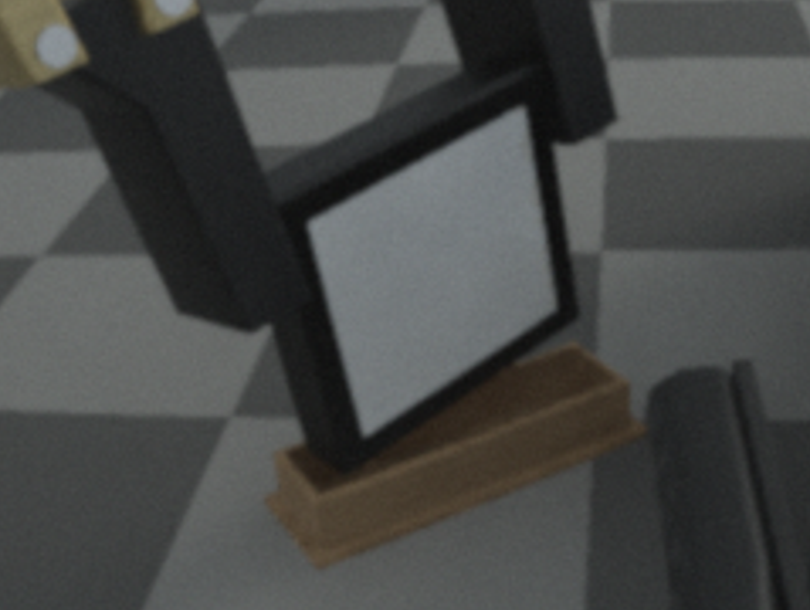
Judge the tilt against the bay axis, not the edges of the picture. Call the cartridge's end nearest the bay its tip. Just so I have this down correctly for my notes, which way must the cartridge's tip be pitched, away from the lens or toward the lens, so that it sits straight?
Toward
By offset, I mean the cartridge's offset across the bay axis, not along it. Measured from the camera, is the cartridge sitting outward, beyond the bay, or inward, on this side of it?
Outward
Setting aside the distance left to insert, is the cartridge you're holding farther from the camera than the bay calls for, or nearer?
Farther
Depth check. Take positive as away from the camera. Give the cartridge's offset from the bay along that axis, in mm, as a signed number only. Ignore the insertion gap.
+2.7
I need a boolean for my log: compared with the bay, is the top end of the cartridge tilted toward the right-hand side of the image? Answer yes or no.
no
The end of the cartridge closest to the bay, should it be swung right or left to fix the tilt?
It should be swung left.
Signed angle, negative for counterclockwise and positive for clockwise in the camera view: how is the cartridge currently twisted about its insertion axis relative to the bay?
-12°
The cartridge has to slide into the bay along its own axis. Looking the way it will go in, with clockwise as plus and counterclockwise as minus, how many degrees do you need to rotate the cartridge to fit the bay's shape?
+12°
